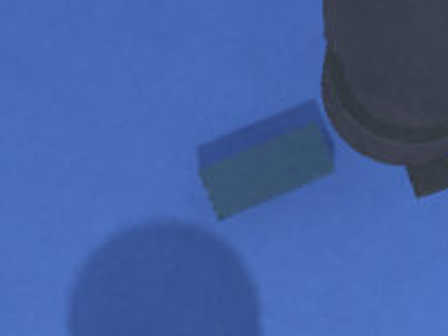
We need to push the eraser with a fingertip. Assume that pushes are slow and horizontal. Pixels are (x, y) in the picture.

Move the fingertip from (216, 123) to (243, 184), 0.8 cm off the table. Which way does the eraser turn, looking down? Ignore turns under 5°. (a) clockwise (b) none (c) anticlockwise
c
